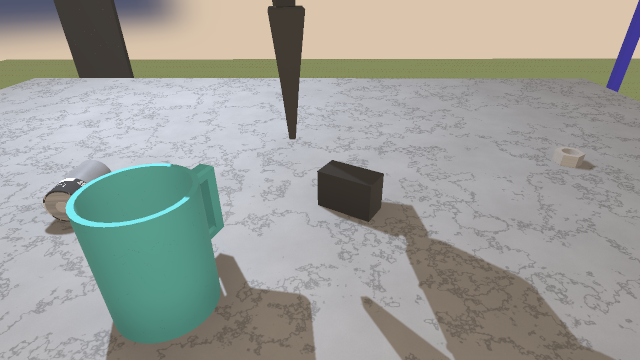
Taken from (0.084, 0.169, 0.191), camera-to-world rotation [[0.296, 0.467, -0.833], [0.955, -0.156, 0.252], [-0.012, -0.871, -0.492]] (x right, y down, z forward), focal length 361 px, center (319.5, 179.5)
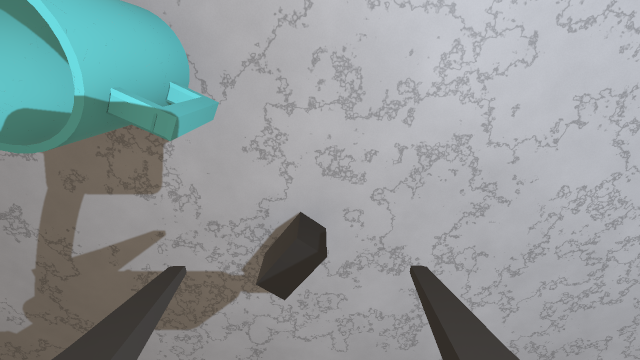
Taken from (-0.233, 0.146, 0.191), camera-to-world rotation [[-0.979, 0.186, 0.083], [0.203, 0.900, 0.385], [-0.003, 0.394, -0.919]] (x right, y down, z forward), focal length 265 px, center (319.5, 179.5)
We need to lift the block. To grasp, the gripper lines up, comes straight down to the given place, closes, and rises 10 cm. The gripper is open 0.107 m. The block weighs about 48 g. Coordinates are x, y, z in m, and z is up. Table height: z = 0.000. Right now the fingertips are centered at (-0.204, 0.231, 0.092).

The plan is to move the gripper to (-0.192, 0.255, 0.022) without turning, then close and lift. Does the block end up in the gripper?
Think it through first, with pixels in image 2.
Open fingertips: (226, 231) and (368, 231)
Their height above the table: 0.022 m
Way in: clear.
The fingers overlap it by 0.015 m from their tips.
They meet a corner or a slope.
That's too steep for friction to hold.
Answer: No

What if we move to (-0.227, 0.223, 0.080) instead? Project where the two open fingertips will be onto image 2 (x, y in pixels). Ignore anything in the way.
(233, 233) and (447, 232)

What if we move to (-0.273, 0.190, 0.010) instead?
(313, 122) and (471, 121)

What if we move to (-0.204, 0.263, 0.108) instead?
(197, 346) and (426, 346)

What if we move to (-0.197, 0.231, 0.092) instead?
(173, 271) and (396, 270)
